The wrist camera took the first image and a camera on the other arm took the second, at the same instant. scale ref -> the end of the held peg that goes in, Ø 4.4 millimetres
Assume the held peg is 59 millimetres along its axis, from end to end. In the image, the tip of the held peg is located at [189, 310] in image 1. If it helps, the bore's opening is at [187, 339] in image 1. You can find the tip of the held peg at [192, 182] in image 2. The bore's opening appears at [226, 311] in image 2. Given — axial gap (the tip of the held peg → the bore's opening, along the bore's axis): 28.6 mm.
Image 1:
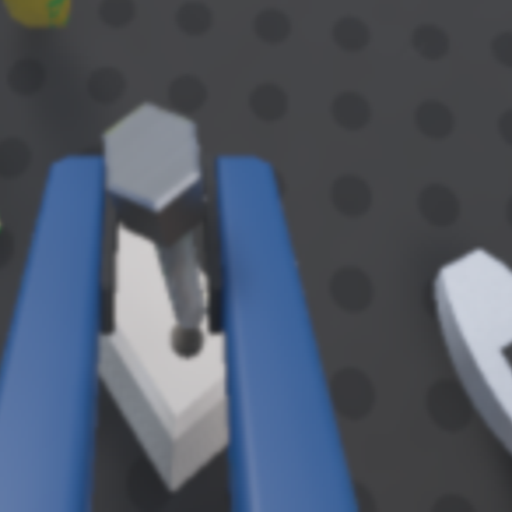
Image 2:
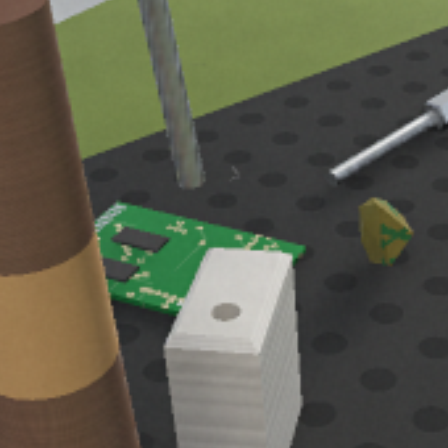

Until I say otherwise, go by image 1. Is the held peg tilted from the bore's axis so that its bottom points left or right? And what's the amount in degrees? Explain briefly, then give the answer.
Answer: Bottom at [189, 310]
50 mm back along its center line: [158, 184]
If it were straight, that would be at [198, 158]
The difference has a component of 40.0 px left
At about 9.87 px/mm, that's 40.0 / 9.87 = 4.1 mm
Its upper end leans asin(4.1 / 50) = 5° that way, so its bottom points right
Answer: Right, 5°
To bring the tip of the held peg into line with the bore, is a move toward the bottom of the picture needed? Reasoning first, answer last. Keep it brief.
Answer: Bottom at [189, 310], bore at [187, 339]
Gap along the axis ≈ 28.6 mm
Pushed straight in, it lands at [186, 369]
Its miss has a component of 30.4 px toward the bottom of the picture
Scale that way ≈ 7.48 px/mm
Offset = 30.4 / 7.48 = 4.1 mm
Answer: No
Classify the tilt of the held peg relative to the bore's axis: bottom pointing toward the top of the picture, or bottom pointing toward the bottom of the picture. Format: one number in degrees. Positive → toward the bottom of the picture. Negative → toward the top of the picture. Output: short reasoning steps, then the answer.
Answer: Bottom at [189, 310]
50 mm back along its center line: [158, 184]
If it were straight, that would be at [198, 158]
The difference has a component of 24.6 px toward the bottom of the picture
At about 10.07 px/mm, that's 24.6 / 10.07 = 2.4 mm
Its upper end leans asin(2.4 / 50) = 3° that way, so its bottom points toward the top of the picture
Answer: -3
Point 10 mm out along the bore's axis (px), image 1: [188, 319]
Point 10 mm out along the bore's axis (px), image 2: [221, 265]
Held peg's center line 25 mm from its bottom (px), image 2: [161, 39]
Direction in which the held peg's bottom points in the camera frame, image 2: [0.11, 0.83, 0.54]
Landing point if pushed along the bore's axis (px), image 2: [208, 321]
